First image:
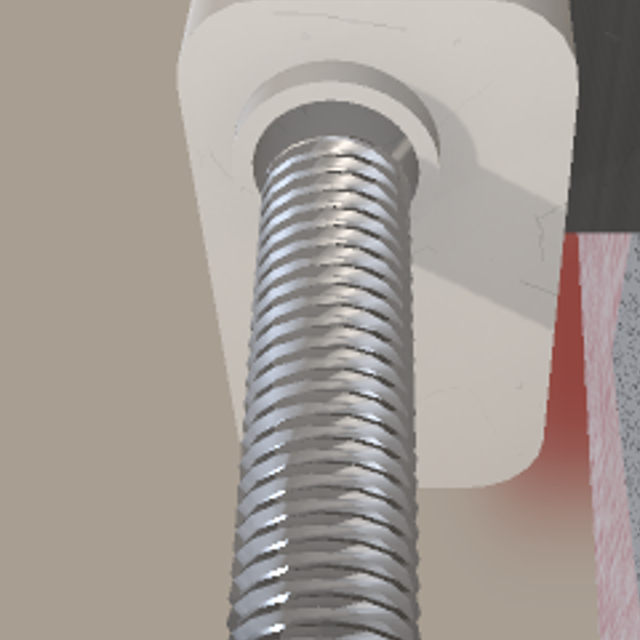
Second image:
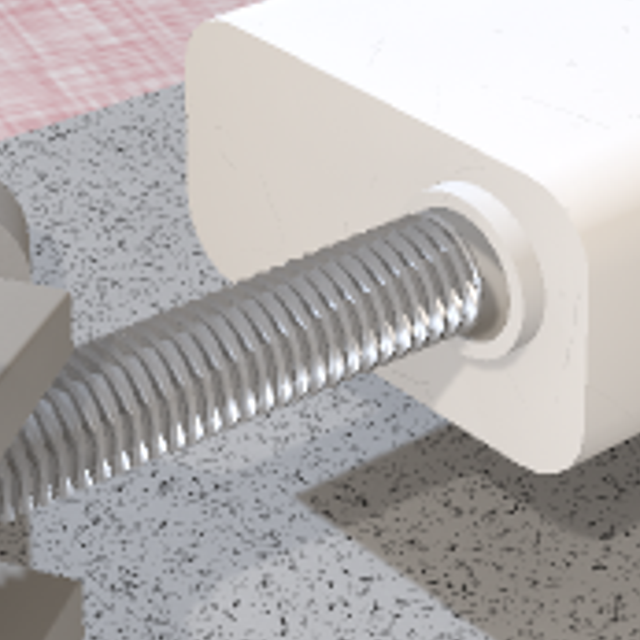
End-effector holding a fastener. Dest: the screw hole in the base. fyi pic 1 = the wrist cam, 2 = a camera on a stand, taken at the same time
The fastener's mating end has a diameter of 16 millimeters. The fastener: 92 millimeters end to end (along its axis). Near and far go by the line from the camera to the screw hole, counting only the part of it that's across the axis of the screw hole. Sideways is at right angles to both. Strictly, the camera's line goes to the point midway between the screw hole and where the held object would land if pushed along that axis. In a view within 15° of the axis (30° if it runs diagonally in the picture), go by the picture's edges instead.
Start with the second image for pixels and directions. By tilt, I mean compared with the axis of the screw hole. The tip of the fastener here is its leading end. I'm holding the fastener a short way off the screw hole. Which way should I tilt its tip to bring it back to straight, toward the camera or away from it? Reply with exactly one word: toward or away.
away
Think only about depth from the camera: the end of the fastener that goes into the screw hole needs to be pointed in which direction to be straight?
Away from the camera
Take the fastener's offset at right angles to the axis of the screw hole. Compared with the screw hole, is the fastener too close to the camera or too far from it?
Too far
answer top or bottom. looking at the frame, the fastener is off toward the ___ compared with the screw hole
top
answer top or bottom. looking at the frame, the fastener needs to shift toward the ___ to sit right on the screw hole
bottom
